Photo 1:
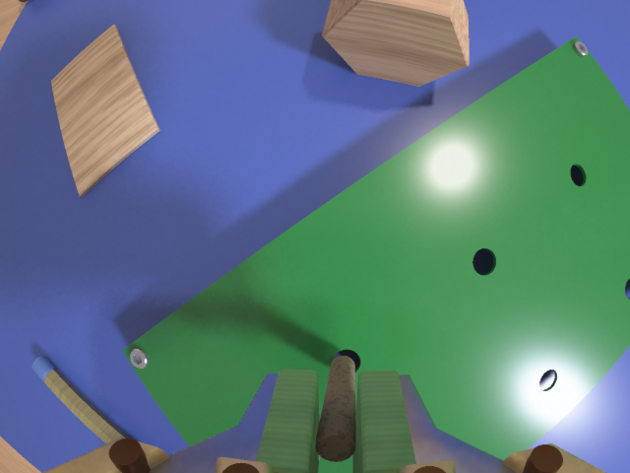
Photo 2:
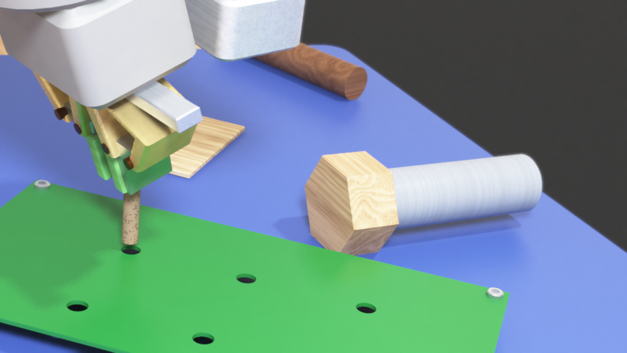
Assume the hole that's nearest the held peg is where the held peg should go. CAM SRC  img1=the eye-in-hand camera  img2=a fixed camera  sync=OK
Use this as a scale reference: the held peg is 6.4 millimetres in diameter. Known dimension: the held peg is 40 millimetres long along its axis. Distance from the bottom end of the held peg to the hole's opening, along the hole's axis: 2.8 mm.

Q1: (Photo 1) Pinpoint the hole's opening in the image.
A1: (346, 362)

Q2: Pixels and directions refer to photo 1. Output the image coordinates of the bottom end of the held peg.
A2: (342, 365)

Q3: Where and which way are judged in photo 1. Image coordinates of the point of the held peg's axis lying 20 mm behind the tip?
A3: (340, 396)

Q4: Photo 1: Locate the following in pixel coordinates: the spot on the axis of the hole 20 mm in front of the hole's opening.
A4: (348, 391)

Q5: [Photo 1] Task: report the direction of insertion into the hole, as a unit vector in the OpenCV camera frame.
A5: [0.08, 0.06, 1.00]

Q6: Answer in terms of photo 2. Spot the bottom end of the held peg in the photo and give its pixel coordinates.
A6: (129, 242)

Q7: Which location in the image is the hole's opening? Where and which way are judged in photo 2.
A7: (130, 249)

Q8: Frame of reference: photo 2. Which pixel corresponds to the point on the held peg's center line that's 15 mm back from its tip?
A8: (131, 207)

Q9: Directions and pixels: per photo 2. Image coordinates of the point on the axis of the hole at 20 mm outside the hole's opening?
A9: (134, 204)

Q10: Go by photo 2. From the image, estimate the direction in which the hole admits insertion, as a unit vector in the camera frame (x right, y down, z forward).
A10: [-0.12, 0.91, 0.40]

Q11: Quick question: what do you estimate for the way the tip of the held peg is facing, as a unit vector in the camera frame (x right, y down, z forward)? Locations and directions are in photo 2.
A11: [-0.10, 0.92, 0.38]

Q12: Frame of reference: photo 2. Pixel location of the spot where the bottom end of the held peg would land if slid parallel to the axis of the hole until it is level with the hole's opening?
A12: (129, 248)

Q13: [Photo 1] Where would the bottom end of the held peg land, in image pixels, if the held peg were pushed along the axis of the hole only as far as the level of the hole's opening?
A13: (342, 362)

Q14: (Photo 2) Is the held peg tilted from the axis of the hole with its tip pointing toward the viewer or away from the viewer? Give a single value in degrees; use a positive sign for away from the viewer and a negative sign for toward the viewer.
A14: -1.5

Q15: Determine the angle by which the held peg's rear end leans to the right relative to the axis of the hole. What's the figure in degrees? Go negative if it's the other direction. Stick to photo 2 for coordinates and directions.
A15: -1.4
